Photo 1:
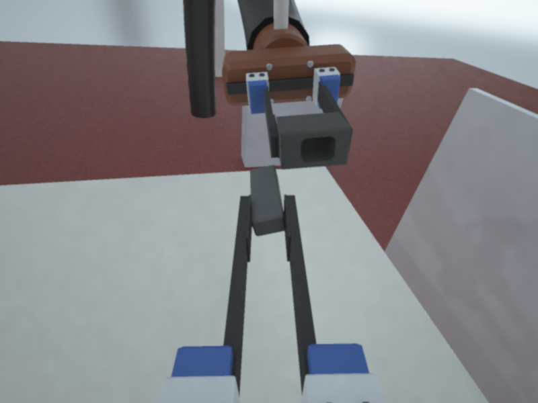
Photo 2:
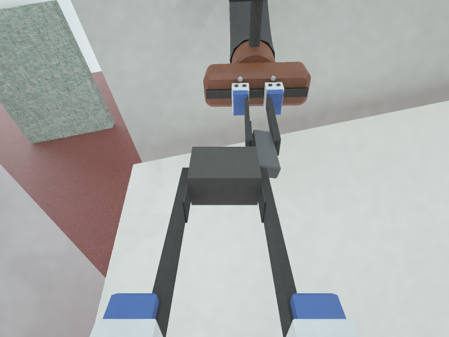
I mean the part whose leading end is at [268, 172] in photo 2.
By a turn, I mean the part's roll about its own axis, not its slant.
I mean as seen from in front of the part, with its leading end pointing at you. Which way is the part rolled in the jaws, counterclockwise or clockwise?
Clockwise
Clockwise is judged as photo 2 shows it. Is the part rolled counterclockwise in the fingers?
No
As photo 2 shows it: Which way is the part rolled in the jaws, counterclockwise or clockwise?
Clockwise
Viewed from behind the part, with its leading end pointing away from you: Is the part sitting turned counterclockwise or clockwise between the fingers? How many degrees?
Counterclockwise, 12 degrees
